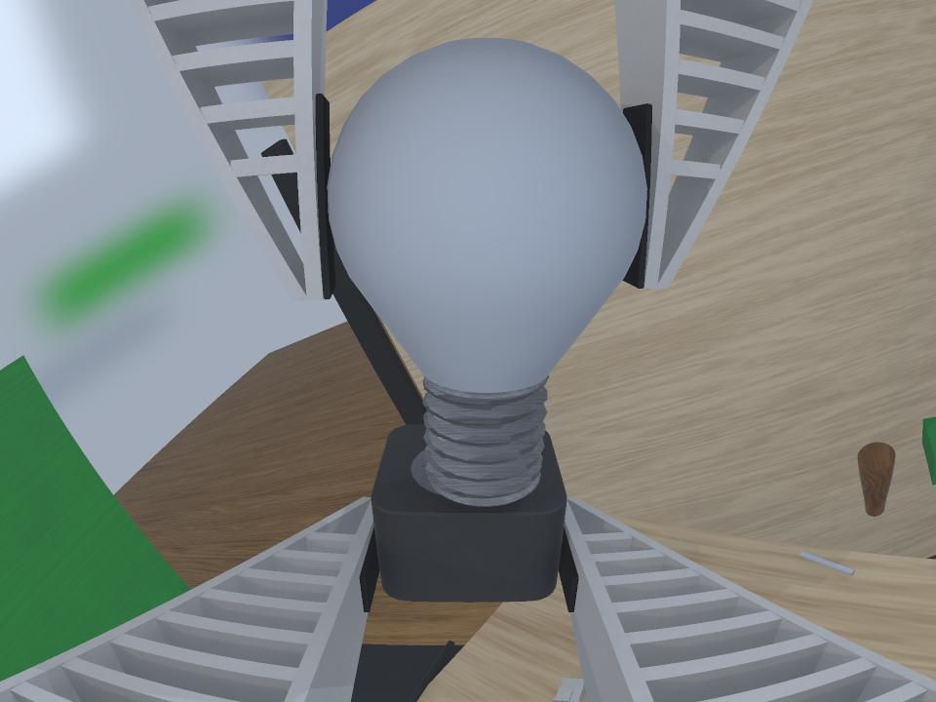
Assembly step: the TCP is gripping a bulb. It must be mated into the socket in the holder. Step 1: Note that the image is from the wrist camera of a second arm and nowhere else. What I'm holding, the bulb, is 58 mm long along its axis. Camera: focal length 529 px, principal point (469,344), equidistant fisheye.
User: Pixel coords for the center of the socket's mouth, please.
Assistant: (465,466)
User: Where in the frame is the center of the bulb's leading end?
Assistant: (483,475)
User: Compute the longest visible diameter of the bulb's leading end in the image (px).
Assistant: 106 px
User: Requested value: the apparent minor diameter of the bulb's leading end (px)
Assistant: 57 px
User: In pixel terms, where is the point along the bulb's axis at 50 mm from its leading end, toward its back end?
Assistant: (487,107)
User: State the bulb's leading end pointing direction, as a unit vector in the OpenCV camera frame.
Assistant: [0.00, 0.95, 0.33]
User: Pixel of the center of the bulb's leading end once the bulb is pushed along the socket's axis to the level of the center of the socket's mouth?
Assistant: (483,491)
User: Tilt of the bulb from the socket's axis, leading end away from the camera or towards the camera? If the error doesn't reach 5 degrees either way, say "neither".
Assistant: neither
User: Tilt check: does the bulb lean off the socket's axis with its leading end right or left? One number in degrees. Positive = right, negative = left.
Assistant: 0
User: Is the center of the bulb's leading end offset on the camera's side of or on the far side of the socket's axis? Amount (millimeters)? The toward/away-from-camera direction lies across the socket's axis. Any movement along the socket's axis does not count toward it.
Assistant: Camera's side, 7 mm
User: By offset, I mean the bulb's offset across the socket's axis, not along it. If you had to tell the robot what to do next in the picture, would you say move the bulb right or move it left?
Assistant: I'd say move it left.
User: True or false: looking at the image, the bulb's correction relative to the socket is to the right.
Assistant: False
